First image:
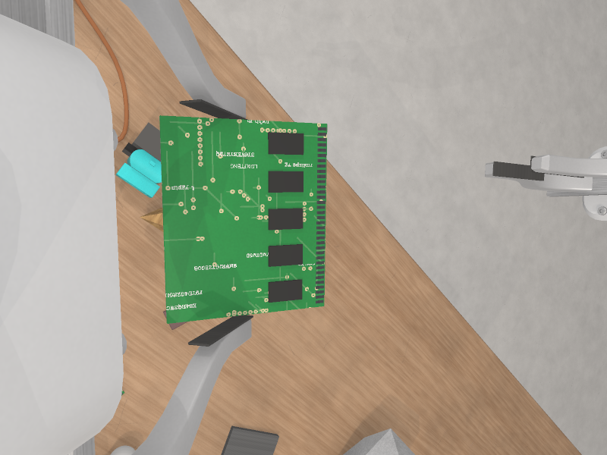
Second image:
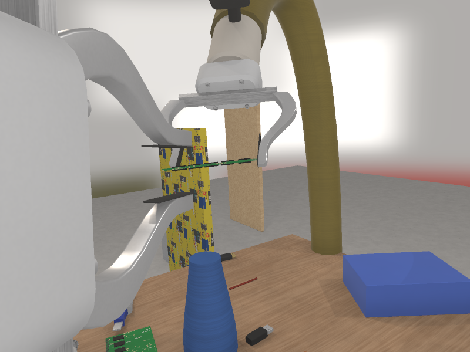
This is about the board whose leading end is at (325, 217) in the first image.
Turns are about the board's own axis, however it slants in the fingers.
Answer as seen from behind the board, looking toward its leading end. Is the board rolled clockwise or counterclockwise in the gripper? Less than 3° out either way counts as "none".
Clockwise
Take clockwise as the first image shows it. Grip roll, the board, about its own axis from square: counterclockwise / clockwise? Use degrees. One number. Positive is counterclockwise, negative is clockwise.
-5
